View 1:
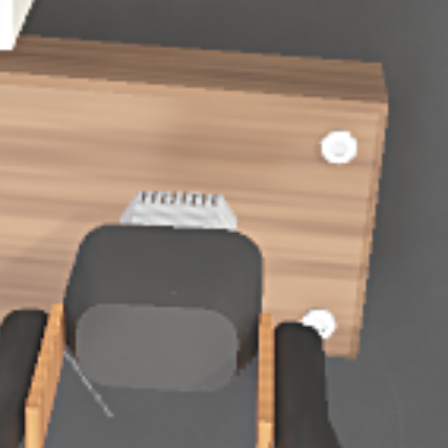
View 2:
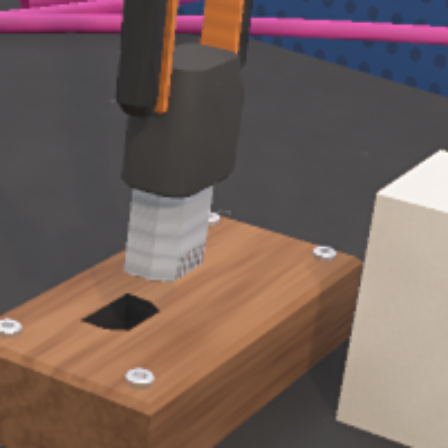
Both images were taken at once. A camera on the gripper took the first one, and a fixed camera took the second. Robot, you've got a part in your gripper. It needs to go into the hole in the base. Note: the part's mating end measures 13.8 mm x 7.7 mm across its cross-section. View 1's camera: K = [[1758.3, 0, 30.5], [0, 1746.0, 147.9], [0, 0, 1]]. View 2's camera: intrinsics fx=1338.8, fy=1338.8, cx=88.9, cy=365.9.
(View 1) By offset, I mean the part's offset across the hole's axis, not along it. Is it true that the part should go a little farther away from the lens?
Yes
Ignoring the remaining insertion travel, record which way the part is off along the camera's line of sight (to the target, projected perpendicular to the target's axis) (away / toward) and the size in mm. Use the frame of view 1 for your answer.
Toward, 6.7 mm
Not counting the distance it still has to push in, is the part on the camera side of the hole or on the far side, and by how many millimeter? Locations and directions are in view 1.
On the camera side, 6.7 mm.
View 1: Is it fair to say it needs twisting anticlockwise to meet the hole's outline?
No
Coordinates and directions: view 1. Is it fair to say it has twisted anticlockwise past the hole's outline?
Yes
